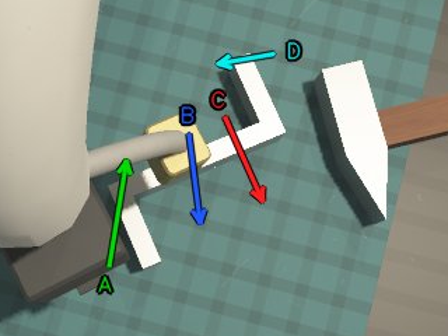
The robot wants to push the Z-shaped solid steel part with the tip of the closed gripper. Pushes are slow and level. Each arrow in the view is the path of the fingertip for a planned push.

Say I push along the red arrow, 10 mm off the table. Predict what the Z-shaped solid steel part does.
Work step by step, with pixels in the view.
The push goes from (225, 117) to (262, 200).
In the view, it goes mostly down.
The center of mass is at (196, 162).
The push's line passes right of the center of mass.
Pushing down, right of the center of mass, turns it clockwise.
Answer: It slides, and turns clockwise by about 35° (seen from above).
